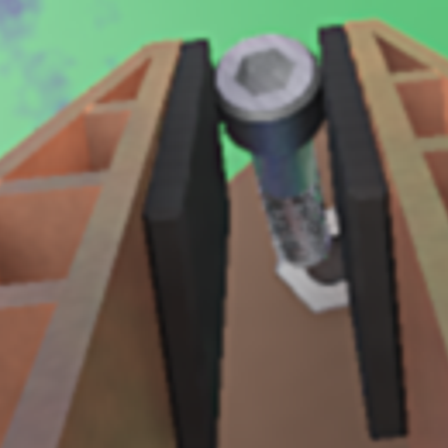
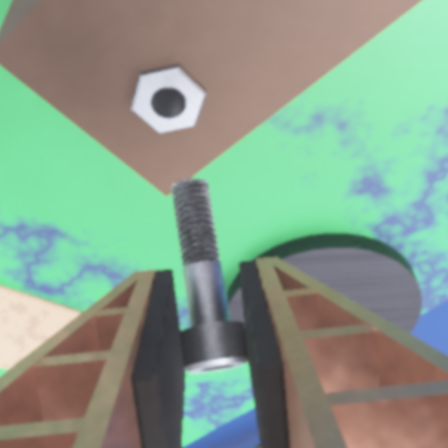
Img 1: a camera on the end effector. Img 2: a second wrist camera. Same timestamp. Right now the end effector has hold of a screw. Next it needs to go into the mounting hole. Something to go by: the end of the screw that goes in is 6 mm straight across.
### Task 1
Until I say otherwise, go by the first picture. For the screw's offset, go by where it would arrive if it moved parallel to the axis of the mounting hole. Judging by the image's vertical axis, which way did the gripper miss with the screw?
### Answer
Up
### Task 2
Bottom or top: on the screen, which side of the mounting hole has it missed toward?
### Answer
top
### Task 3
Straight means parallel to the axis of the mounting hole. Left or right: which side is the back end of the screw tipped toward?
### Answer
Left
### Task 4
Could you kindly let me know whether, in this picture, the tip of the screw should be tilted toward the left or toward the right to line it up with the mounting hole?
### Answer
The tip should be tilted toward the left.
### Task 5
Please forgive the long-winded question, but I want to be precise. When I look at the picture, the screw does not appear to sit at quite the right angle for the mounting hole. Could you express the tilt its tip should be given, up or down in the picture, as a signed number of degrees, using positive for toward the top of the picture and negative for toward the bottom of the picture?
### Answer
+29°
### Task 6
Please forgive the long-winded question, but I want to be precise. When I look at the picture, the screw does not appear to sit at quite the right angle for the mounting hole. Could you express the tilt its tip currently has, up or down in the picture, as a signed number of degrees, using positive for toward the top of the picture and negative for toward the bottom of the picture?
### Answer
-29°
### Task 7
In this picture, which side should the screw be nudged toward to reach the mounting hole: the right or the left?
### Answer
It should be nudged toward the right.
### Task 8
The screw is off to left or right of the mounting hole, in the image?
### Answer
Left
